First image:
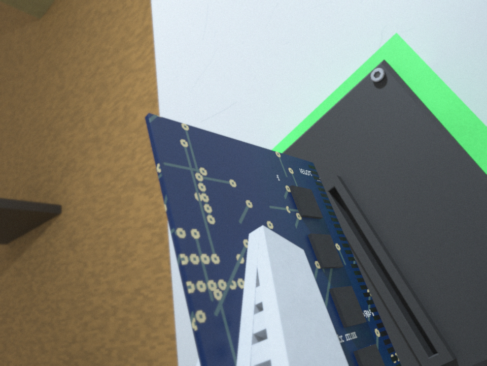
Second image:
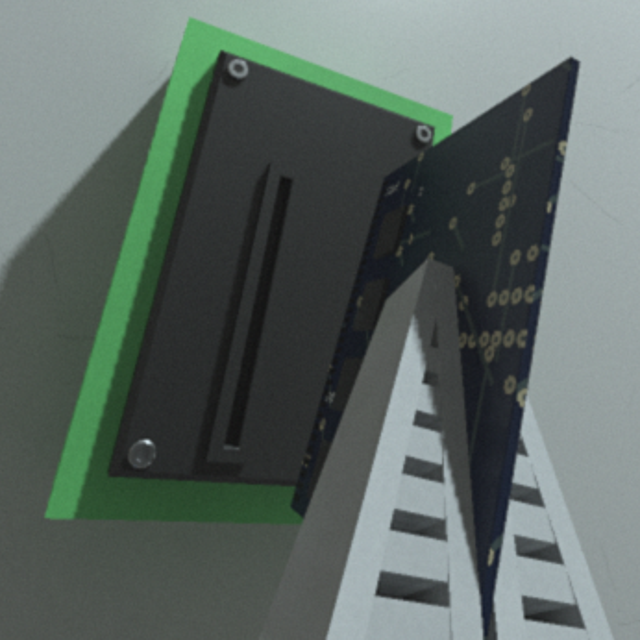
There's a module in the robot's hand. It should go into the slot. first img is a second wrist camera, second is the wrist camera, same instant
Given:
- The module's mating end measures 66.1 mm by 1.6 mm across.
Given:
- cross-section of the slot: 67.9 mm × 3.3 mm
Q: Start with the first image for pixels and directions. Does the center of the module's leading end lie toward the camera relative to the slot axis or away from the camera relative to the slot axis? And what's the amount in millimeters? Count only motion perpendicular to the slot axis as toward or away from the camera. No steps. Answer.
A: Toward, 10 mm
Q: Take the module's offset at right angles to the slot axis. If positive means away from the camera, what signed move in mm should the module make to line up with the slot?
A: +10 mm
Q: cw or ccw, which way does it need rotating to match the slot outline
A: ccw
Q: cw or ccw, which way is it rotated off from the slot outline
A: cw
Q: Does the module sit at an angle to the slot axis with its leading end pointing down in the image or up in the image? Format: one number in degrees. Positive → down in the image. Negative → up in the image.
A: -1.1
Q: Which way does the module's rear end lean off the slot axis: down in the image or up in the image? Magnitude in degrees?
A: Down, 1.1 degrees
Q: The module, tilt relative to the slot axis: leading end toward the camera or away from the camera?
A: Toward
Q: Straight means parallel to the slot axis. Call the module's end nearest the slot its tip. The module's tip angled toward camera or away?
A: toward
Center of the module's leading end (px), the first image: x=354, y=263
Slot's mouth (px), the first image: x=376, y=262
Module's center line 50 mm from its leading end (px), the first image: x=224, y=266
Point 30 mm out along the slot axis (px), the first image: x=336, y=261
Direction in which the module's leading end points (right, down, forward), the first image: [0.69, 0.13, 0.71]
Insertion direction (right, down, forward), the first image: [0.66, 0.16, 0.74]
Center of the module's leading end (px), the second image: x=345, y=326
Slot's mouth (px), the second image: x=260, y=302
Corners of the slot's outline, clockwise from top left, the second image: x=280, y=176, x=292, y=179, x=238, y=447, x=224, y=446
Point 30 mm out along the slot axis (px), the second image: x=298, y=294
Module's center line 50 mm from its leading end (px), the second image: x=484, y=311
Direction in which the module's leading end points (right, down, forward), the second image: [-0.43, 0.23, 0.87]
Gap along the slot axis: 38 mm
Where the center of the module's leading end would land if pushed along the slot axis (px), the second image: x=288, y=329
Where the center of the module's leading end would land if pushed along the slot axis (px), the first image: x=403, y=264
